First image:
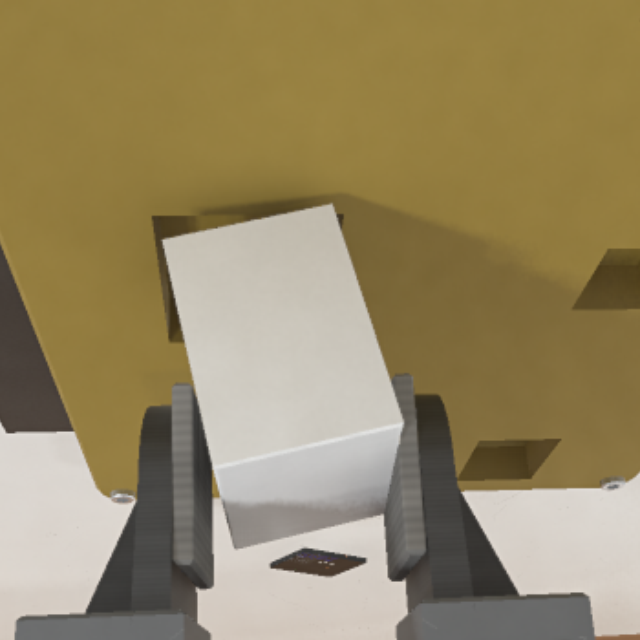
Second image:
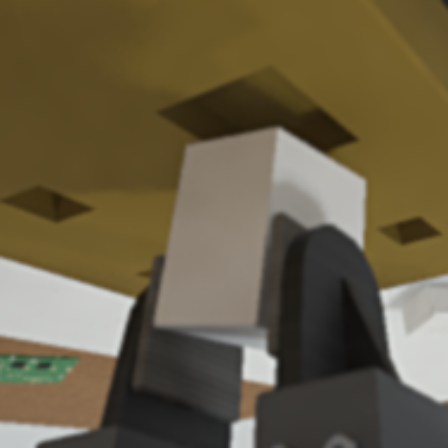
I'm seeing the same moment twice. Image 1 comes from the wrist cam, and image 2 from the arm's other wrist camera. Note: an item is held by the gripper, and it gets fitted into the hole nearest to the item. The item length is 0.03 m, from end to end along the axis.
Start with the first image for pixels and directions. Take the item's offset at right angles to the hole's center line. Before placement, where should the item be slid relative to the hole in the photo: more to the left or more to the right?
It should be slid more to the left.
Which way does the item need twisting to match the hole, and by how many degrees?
Clockwise, 4°
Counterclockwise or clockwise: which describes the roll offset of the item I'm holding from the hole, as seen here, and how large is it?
Counterclockwise, 4°.
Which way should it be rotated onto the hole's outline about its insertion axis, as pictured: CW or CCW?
CW
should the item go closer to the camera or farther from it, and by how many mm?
farther from the camera, 6.2 mm
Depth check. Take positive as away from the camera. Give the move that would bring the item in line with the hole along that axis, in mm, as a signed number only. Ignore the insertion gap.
+6.2
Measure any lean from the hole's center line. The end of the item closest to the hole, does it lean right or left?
It leans left.
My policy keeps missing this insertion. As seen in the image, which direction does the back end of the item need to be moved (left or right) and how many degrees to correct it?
Left, 11 degrees
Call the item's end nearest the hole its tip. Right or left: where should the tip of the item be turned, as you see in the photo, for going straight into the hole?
right
